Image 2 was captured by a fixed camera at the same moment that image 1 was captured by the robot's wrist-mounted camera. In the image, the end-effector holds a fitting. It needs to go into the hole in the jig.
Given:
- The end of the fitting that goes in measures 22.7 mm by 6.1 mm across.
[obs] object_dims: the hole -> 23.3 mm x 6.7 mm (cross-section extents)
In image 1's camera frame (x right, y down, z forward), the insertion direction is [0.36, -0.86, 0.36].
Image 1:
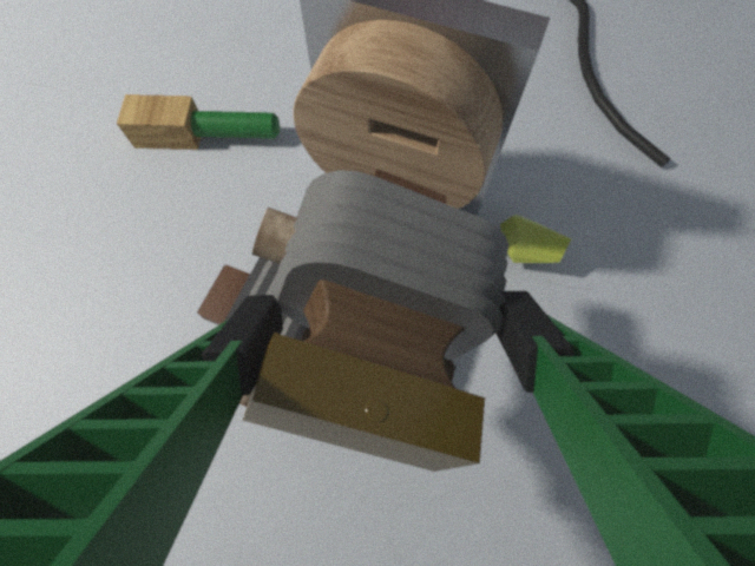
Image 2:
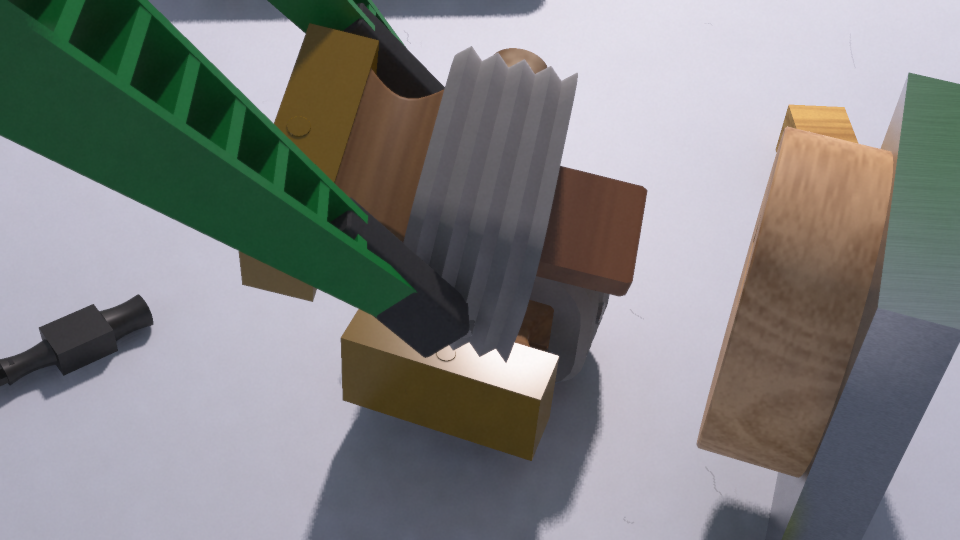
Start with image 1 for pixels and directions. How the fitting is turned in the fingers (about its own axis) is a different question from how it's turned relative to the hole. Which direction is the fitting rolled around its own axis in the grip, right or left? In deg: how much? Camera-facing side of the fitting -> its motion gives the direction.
Right, 21.3°
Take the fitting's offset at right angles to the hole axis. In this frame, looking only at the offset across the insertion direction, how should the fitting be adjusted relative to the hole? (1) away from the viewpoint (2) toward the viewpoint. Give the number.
1
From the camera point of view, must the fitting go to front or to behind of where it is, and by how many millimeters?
To behind, 8.1 mm
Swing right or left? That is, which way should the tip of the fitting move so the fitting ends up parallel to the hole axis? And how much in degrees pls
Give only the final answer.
Right, 8.2°
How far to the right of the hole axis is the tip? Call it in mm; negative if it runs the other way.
+8.1
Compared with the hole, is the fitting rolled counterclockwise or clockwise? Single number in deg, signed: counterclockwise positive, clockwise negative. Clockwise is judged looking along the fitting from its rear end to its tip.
-17.3
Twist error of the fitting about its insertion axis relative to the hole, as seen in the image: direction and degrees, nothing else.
clockwise 17.3°
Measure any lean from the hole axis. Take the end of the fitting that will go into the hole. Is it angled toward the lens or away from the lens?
Away from the lens
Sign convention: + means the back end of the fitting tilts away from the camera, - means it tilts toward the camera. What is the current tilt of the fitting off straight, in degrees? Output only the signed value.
-9.2
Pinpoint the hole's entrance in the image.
(402, 136)
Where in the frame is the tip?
(408, 188)
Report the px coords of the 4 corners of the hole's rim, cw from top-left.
(369, 119), (437, 140), (435, 153), (370, 133)
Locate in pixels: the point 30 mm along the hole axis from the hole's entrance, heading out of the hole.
(369, 210)
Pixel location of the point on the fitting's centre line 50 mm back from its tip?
(376, 341)
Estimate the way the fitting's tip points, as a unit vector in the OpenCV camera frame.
[0.19, -0.85, 0.49]
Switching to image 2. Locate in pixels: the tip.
(636, 242)
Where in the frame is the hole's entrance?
(747, 264)
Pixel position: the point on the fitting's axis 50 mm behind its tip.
(394, 182)
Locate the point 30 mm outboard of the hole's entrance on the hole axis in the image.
(607, 226)
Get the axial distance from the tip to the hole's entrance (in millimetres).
22.3 mm
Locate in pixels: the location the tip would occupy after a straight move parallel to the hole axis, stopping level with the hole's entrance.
(746, 271)
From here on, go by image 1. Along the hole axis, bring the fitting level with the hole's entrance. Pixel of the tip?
(432, 131)
